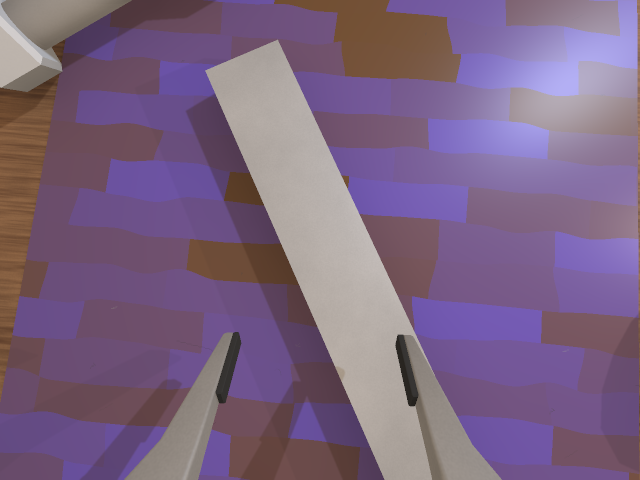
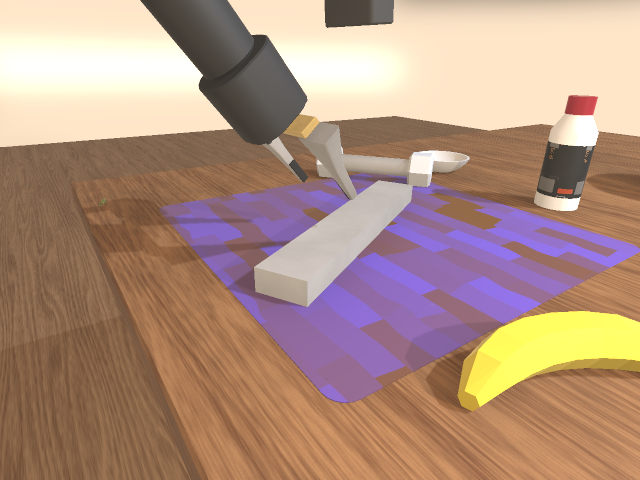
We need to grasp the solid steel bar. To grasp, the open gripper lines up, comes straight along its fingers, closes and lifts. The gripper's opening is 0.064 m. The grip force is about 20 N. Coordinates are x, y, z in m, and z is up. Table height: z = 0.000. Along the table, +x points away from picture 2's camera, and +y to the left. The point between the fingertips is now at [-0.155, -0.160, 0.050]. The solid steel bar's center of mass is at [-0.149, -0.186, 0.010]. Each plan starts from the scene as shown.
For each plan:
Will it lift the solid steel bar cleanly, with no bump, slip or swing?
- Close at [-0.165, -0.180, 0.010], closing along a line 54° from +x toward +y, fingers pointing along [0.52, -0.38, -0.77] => No
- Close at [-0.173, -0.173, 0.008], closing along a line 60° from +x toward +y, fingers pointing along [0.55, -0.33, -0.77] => No
